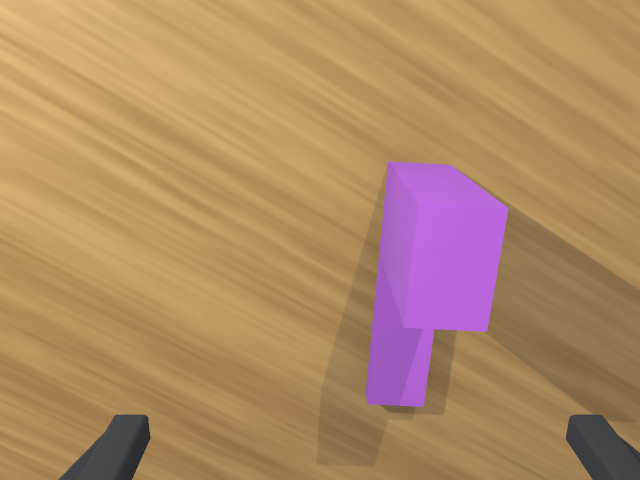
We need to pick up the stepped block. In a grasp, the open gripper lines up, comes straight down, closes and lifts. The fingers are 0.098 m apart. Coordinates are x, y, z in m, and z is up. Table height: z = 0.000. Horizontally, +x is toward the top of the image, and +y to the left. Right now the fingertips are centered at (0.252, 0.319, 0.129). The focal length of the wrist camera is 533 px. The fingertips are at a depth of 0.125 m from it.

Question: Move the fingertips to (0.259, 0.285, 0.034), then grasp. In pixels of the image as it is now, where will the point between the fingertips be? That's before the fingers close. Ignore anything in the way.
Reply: (425, 257)

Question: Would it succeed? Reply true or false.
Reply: true
